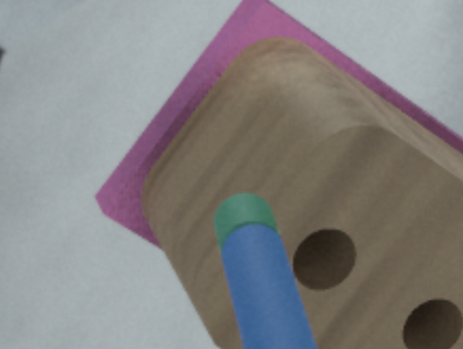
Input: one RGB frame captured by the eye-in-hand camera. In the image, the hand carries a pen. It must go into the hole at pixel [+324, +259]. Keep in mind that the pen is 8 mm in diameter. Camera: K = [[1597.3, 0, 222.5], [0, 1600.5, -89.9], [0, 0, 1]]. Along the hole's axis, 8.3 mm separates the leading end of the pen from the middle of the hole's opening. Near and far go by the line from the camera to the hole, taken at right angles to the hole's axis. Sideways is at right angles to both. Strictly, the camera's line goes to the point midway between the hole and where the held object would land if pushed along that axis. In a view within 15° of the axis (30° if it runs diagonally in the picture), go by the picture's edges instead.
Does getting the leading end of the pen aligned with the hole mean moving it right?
Yes

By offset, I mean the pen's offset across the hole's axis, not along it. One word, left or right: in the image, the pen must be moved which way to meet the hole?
right

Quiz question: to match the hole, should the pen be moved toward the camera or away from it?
Away from it

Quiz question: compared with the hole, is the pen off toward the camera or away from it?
Toward it

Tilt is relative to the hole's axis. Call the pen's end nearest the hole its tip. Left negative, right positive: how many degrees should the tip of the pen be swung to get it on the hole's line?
-8°

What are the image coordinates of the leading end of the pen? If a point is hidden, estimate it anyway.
(242, 217)

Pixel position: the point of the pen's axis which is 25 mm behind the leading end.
(270, 314)

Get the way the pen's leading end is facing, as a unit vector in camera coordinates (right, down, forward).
[-0.12, -0.28, 0.95]

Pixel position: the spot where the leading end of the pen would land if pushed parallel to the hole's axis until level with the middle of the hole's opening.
(224, 190)
